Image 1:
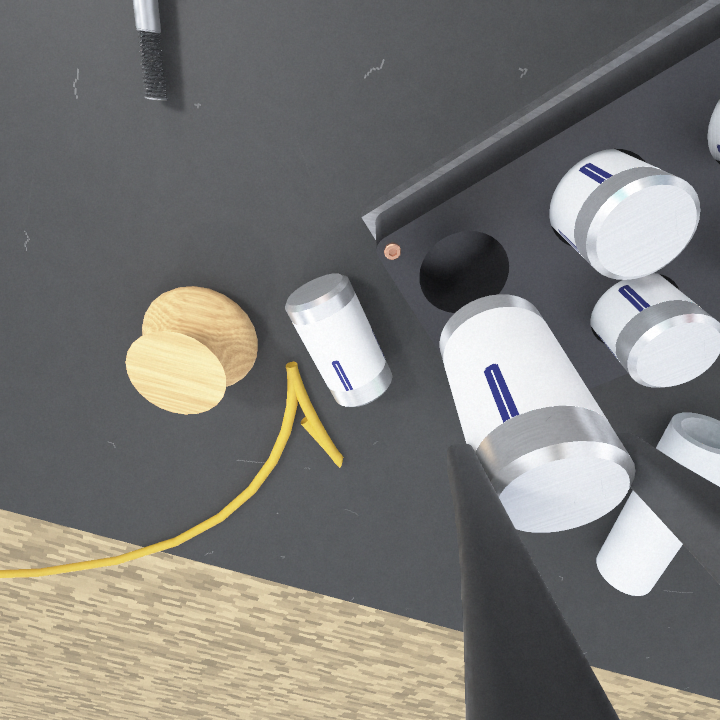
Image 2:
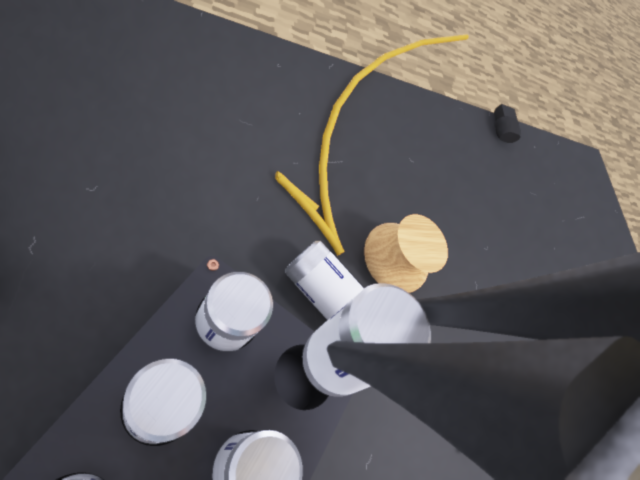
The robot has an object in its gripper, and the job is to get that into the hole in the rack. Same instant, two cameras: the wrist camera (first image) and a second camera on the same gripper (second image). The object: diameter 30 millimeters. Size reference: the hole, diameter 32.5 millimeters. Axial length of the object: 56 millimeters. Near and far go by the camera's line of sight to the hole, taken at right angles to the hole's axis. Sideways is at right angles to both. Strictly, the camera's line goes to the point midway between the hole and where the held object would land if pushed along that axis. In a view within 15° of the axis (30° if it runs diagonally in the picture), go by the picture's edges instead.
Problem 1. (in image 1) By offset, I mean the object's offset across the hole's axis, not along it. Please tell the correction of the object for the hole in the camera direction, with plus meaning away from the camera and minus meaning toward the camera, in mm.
-1.4 mm

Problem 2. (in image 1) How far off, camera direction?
1.4 mm too far from the camera.

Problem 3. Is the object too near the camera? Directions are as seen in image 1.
No

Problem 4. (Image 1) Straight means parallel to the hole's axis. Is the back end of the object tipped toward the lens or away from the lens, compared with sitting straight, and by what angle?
Away from the lens, 5°

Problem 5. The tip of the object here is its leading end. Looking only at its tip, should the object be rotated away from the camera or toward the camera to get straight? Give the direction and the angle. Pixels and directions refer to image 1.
Away from the camera, 5°

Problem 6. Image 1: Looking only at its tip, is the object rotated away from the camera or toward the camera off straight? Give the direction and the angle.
Toward the camera, 5°
